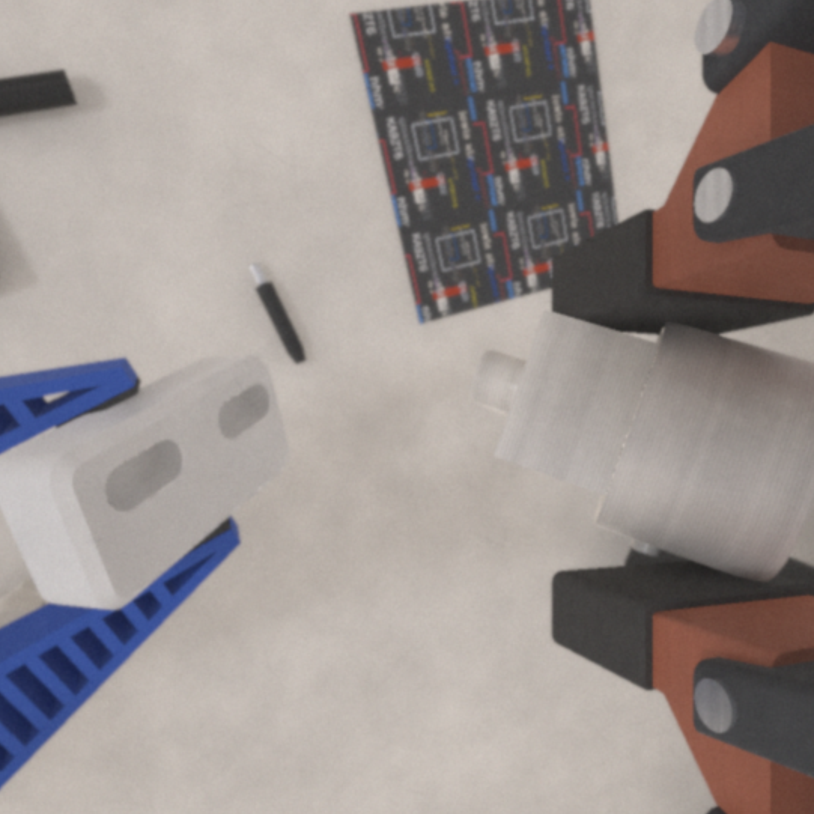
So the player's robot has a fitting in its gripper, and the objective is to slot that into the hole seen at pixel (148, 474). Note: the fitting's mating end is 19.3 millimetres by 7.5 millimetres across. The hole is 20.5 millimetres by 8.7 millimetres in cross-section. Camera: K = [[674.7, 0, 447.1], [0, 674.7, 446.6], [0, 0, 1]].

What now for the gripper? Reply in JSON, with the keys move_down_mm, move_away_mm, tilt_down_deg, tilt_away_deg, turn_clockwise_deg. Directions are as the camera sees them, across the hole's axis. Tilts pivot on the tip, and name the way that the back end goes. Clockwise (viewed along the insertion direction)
{"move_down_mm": 15.2, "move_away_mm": 7.1, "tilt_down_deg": -19, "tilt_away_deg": -7, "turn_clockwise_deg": -28}
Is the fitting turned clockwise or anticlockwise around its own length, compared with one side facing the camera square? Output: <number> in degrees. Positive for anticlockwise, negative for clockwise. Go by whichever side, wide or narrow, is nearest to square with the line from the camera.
-4
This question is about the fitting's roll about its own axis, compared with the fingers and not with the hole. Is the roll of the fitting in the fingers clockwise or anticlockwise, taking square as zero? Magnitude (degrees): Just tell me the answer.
2 degrees clockwise
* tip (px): (485, 380)
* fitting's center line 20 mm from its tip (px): (618, 423)
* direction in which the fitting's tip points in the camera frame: [-0.92, -0.32, 0.21]
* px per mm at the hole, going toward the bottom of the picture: 5.2
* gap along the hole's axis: 70.0 mm
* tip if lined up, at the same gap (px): (499, 480)
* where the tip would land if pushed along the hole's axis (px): (116, 393)
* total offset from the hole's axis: 16.8 mm
